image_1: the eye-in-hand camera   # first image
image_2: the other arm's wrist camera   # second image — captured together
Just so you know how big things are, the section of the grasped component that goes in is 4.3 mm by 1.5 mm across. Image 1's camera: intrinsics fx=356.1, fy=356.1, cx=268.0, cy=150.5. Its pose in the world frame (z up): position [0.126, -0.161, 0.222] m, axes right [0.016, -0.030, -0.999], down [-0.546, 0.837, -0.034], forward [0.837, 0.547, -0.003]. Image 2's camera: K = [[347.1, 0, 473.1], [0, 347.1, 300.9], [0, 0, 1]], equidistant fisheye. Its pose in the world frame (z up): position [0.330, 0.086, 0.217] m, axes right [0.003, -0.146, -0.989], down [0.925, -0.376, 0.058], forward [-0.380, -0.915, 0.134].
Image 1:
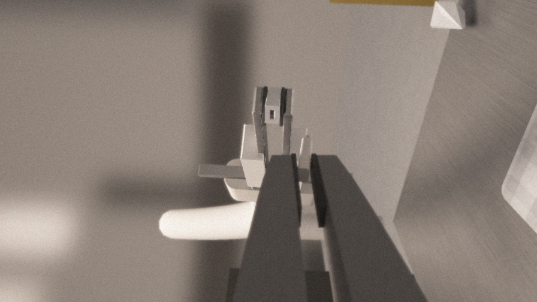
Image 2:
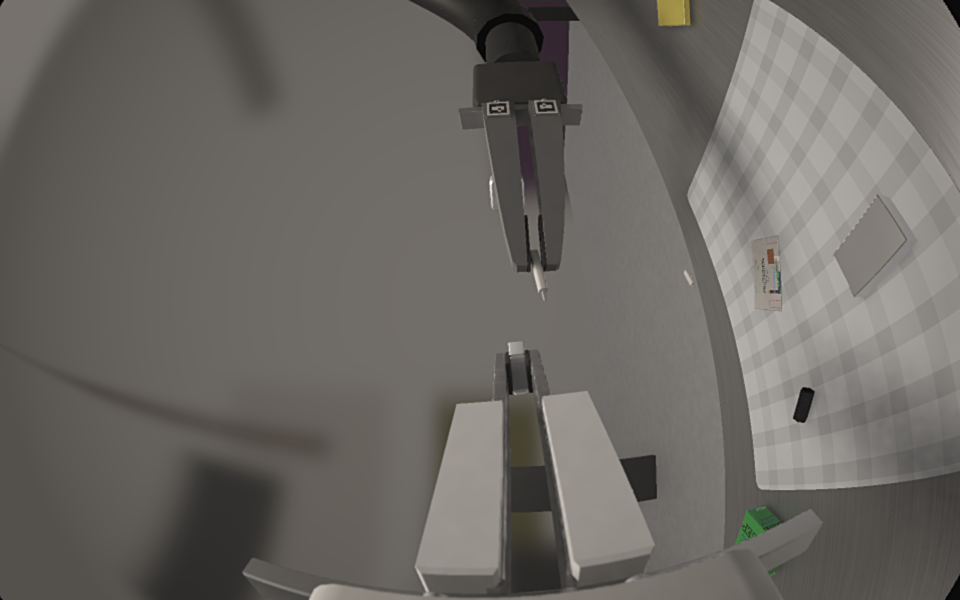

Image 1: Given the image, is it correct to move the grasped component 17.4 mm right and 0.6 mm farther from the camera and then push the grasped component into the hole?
No. That move goes the wrong way. Swing the grasped component's tail end 5° right, pivoting on its tip. Move the grasped component 17.4 mm left and 0.6 mm farther from the camera. Then guide it straight in.

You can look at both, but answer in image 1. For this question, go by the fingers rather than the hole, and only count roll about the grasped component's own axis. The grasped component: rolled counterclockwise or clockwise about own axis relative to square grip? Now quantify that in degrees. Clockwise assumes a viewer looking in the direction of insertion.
Unclear from this view: probably between 4° clockwise and 27° counterclockwise. A closer look or another angle would help.
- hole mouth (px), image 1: [272, 114]
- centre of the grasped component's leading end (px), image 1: [307, 138]
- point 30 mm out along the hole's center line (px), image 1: [267, 146]
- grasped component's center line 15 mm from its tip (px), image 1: [305, 156]
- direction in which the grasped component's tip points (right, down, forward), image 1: [0.16, -0.53, 0.84]
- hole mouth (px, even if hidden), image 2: [516, 344]
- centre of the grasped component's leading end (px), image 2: [545, 299]
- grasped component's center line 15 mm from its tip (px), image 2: [539, 274]
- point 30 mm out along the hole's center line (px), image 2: [510, 288]
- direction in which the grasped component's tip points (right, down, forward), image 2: [0.14, 0.90, -0.41]
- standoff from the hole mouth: 22.1 mm
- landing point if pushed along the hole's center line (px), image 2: [551, 341]
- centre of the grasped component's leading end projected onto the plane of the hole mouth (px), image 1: [306, 115]

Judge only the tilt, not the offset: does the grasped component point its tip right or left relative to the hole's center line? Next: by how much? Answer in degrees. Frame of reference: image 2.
5° right

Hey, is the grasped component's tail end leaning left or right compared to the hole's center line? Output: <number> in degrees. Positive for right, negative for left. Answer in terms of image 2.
-5
